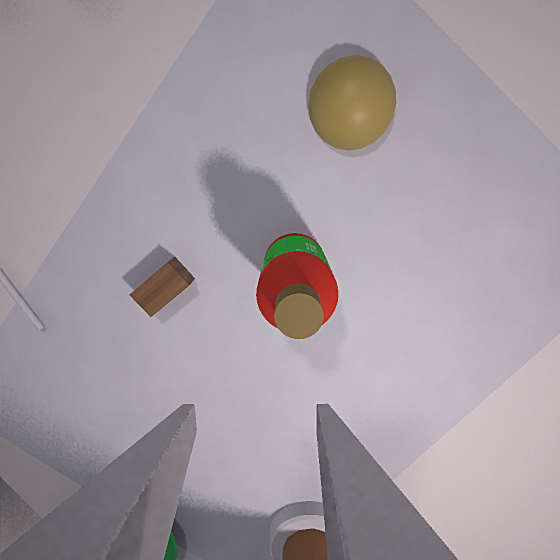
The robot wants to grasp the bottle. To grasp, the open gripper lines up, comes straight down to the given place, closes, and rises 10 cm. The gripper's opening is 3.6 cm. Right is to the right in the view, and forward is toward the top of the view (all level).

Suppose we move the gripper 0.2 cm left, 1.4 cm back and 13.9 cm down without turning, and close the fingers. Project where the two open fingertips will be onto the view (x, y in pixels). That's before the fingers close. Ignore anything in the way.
[243, 304] and [297, 303]

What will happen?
A finger hits the bottle on the way in.

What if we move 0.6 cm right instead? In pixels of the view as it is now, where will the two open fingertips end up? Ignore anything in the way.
[214, 417] and [335, 417]

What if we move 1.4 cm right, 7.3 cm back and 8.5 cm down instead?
[263, 435] and [326, 435]

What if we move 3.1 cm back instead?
[201, 500] and [313, 500]

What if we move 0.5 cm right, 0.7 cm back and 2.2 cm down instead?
[224, 395] and [325, 395]
